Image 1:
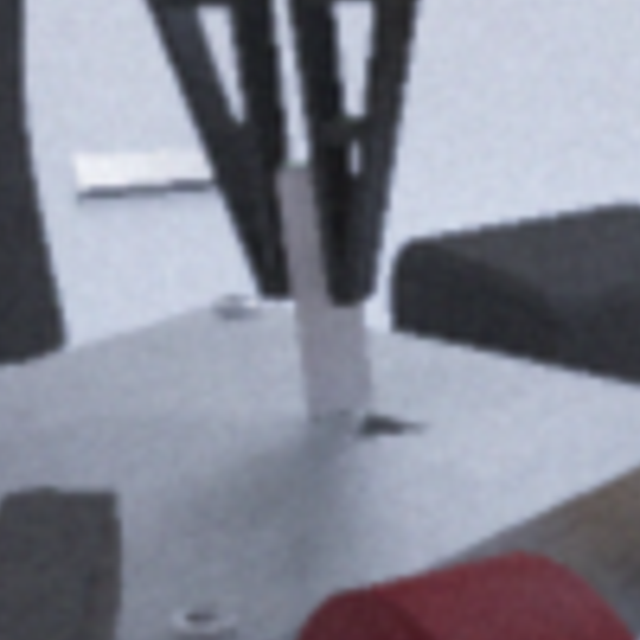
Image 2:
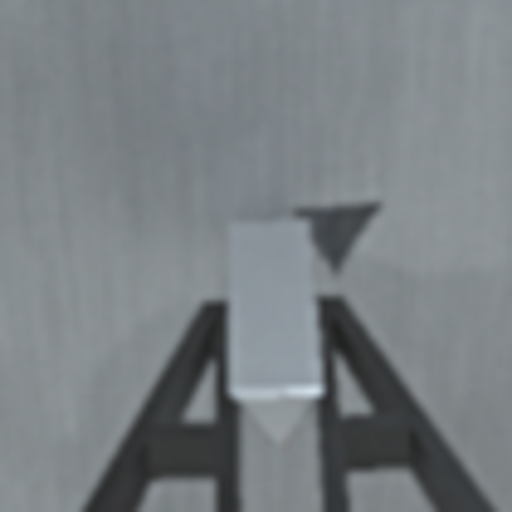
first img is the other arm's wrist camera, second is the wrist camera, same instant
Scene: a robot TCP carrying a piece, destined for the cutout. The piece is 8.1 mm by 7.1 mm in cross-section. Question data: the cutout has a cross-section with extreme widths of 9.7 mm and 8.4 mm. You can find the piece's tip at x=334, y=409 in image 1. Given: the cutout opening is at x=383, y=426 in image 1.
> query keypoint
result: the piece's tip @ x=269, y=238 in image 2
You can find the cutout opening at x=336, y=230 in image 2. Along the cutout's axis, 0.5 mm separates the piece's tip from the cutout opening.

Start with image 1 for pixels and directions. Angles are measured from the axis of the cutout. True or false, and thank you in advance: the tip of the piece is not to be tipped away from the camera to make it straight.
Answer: False
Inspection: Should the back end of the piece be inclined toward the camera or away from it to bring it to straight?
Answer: The back end should be inclined 4° toward the camera.
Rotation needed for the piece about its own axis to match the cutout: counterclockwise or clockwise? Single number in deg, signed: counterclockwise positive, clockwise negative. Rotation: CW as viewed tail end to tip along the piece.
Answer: -2
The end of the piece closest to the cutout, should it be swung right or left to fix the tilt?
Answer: It should be swung left.
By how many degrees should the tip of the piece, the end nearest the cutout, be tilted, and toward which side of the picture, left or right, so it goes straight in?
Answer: 6° to the left
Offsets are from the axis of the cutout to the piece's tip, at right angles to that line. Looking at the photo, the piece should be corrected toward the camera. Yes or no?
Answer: Yes
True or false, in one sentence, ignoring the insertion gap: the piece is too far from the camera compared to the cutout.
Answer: True, it is too far from the camera.
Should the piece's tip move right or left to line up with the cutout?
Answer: Right
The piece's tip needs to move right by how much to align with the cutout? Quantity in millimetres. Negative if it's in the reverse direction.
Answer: 5.4
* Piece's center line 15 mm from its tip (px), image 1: x=318, y=279
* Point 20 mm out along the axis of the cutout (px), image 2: x=374, y=339
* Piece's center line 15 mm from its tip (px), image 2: x=273, y=323
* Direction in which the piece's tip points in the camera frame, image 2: [-0.08, -0.56, 0.83]
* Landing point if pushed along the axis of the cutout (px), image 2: x=269, y=235
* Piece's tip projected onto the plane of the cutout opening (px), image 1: x=334, y=413
